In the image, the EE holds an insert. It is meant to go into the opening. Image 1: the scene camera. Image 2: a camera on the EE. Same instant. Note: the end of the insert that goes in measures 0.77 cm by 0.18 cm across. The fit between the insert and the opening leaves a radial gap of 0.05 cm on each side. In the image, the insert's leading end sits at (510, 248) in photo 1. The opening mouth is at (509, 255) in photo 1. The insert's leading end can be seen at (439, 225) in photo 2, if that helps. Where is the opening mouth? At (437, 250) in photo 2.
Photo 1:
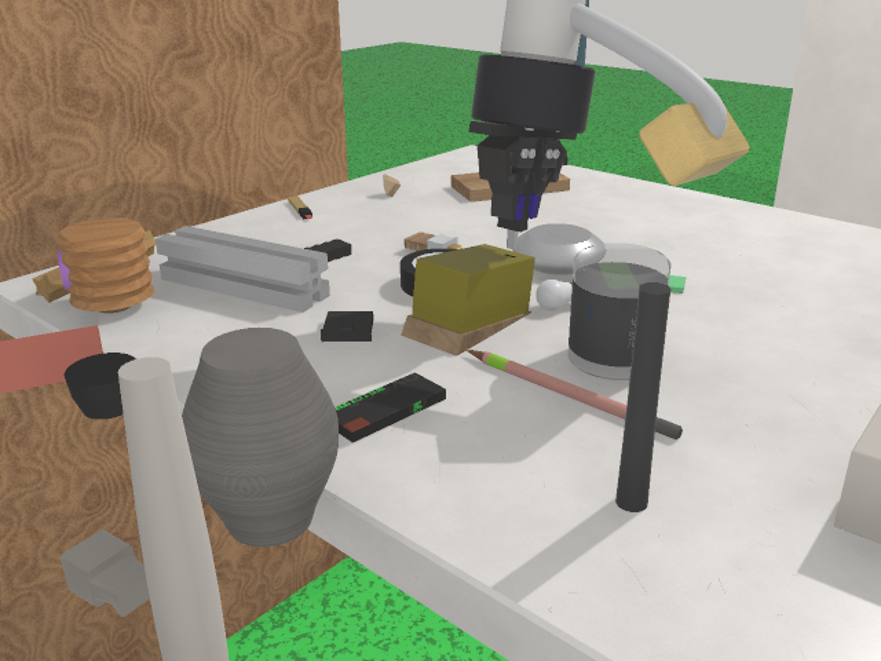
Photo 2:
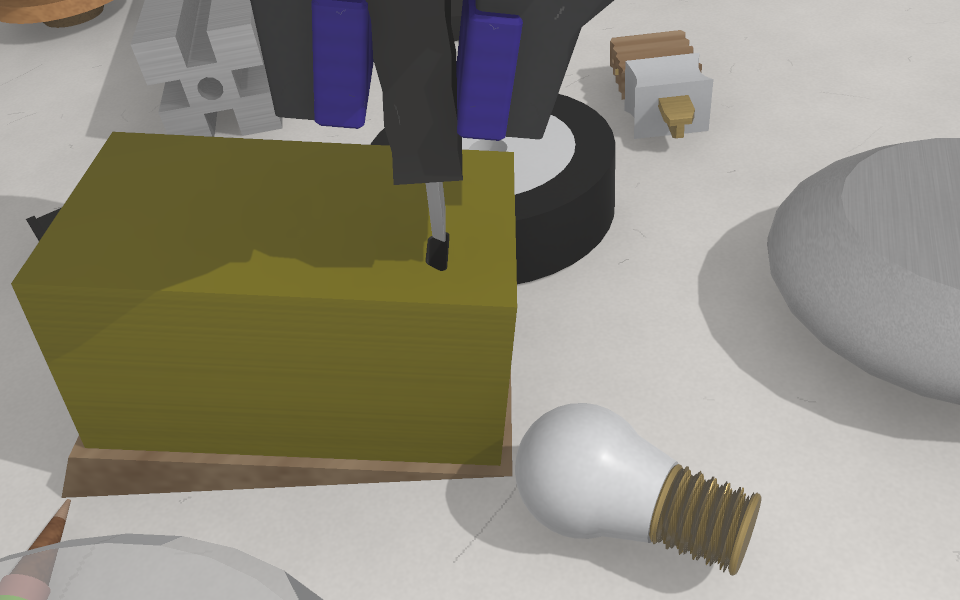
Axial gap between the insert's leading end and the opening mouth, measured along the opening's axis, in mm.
4.6 mm
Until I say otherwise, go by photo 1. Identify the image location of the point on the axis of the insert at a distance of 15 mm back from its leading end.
(512, 225)
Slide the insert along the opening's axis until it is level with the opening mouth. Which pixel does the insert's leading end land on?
(510, 255)
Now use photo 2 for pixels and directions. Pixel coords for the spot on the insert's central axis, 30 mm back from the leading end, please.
(414, 20)
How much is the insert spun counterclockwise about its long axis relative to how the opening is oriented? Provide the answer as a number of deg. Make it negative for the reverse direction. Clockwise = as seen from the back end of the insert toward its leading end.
3
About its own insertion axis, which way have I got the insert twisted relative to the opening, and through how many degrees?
Counterclockwise, through 3 degrees.
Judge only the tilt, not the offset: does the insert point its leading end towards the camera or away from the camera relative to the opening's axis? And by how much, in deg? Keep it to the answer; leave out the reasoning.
0°
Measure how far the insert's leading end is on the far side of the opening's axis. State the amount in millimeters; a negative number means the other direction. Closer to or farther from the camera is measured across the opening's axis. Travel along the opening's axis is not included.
-0.2
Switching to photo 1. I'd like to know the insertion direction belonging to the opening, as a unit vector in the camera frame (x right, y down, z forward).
[-0.09, 0.94, 0.33]
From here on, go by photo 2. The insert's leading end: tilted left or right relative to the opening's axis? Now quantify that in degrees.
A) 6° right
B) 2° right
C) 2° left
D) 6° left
A
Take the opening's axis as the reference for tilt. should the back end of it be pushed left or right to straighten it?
right
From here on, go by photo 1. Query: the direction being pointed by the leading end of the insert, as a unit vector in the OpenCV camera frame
[-0.03, 0.91, 0.41]
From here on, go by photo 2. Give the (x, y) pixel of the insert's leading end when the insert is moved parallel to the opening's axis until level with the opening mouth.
(438, 251)
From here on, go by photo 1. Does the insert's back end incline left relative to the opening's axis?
yes
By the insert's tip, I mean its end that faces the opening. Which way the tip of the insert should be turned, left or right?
It should be turned to the left.
